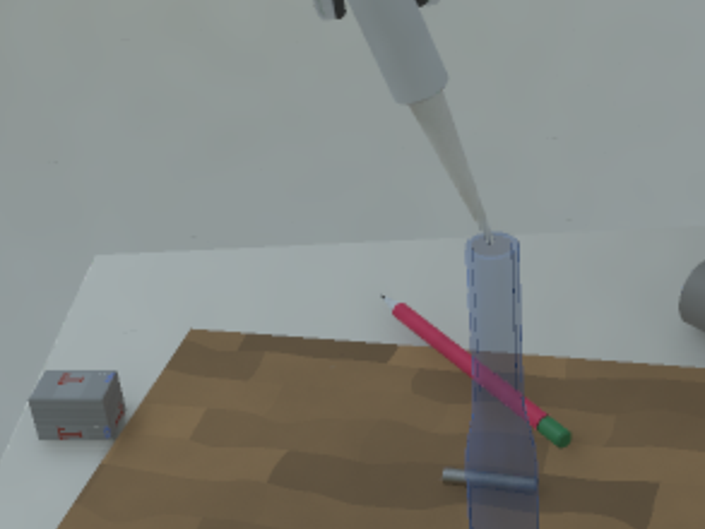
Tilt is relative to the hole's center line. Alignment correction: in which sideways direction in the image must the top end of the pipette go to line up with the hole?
Right
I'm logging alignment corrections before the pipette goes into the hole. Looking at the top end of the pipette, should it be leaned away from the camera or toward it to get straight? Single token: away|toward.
away
